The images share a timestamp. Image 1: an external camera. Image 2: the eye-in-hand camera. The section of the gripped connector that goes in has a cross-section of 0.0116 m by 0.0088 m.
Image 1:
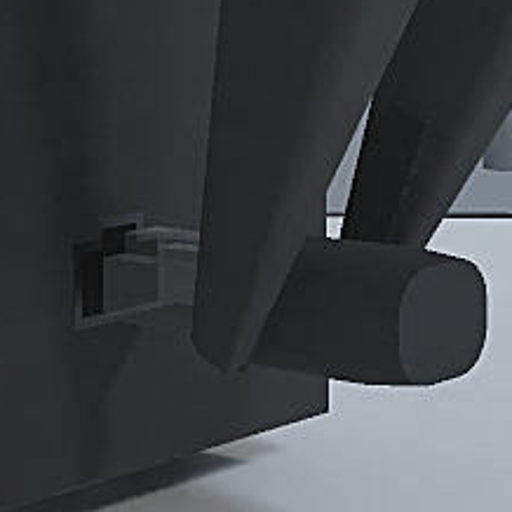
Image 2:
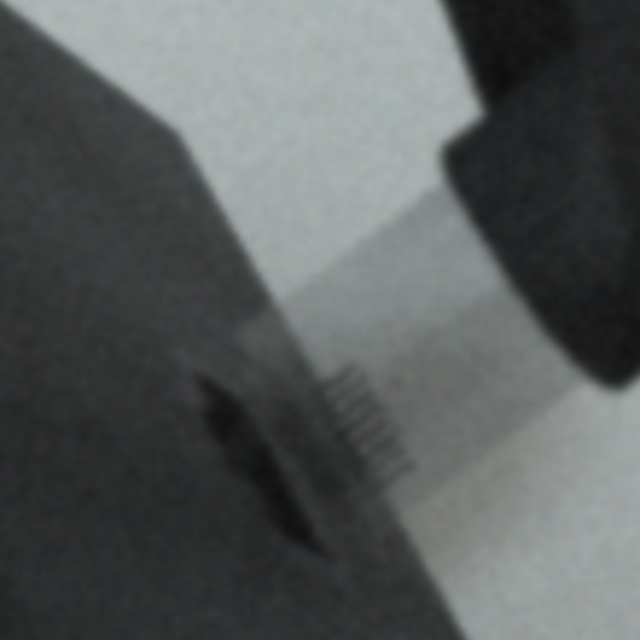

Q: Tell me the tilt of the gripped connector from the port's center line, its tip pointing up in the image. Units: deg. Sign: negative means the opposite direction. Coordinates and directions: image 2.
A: 0
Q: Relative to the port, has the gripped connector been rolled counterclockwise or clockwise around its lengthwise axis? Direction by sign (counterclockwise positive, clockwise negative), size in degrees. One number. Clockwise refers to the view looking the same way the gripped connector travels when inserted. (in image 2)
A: 0
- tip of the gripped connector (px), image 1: x=139, y=280
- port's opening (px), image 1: x=120, y=277
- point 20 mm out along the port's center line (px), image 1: x=263, y=297
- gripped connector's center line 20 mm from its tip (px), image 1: x=284, y=300
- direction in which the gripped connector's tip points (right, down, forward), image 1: [-0.77, -0.04, 0.64]
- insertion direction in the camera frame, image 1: [-0.77, -0.04, 0.64]
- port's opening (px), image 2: x=261, y=466
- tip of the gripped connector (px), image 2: x=302, y=437
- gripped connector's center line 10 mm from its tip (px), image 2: x=449, y=329
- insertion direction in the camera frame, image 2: [-0.80, 0.59, 0.11]
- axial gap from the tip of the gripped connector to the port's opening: 3 mm
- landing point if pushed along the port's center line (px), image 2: x=261, y=467
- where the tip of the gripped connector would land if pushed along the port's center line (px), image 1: x=120, y=277
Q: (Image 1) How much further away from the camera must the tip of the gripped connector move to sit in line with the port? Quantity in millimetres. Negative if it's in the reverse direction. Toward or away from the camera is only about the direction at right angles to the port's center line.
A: 0
